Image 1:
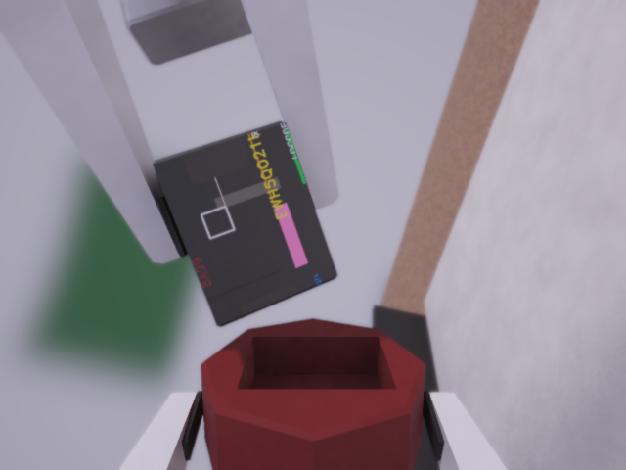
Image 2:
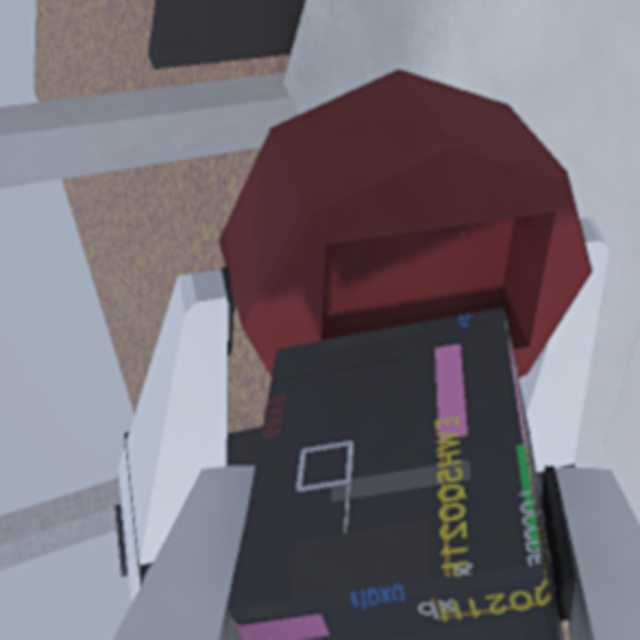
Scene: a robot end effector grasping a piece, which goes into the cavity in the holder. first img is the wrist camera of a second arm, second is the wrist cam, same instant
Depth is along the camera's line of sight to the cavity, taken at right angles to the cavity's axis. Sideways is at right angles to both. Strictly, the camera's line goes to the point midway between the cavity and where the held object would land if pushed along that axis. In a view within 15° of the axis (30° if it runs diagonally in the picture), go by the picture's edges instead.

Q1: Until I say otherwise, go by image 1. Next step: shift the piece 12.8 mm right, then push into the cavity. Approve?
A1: No. Swing the piece's rear end 19° right and 4° toward the camera, pivoting on its leading end. Roll it 17° clockwise, as seen from its rear end. Then make that move, and push it straight in.
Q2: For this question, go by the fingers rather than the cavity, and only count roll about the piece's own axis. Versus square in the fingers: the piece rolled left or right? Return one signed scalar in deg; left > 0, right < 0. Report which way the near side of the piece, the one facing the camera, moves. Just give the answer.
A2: -13
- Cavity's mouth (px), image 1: (316, 359)
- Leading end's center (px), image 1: (272, 294)
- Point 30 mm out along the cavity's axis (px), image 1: (316, 263)
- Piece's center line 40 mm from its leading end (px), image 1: (224, 165)
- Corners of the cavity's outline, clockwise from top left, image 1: (253, 336), (378, 336), (396, 389), (236, 389)
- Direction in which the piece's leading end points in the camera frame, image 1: [0.33, 0.93, 0.14]
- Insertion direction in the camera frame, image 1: [0.00, 0.98, 0.20]
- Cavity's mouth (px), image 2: (436, 299)
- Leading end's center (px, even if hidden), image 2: (406, 385)
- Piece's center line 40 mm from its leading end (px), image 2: (406, 621)
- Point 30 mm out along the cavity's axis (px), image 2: (505, 425)
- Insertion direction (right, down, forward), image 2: [-0.31, -0.48, 0.82]
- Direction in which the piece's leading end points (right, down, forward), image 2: [0.01, -0.44, 0.90]
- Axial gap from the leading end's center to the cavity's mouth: 20.0 mm
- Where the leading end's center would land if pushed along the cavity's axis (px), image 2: (368, 303)
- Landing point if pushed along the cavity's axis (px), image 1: (274, 357)
